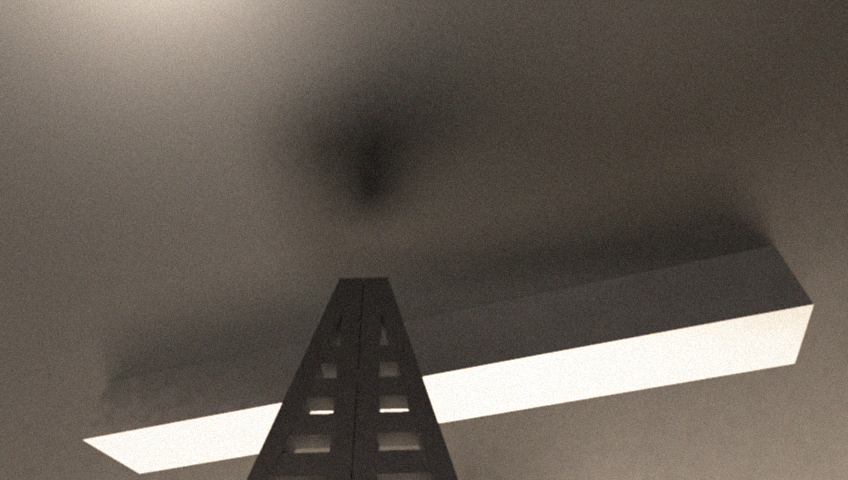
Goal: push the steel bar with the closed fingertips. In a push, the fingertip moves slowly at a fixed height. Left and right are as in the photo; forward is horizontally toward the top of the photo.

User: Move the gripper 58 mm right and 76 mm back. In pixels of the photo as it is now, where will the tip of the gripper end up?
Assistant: (578, 444)

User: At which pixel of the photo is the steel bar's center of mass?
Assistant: (416, 374)

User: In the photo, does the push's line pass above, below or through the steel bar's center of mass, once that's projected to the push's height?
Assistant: Above it

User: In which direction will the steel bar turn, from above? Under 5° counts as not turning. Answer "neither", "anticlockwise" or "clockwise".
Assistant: clockwise

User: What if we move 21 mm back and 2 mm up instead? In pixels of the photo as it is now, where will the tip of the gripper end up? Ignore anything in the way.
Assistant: (371, 352)

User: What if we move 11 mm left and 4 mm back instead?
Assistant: (312, 298)

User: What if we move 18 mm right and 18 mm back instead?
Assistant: (450, 334)

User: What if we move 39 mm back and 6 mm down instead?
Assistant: (377, 362)
